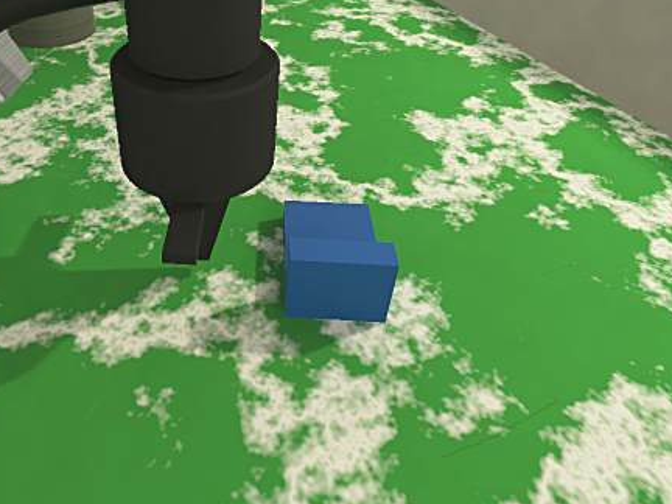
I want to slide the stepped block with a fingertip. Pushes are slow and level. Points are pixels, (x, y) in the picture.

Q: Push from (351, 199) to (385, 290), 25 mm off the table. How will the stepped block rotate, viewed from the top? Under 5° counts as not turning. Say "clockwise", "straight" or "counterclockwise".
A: clockwise
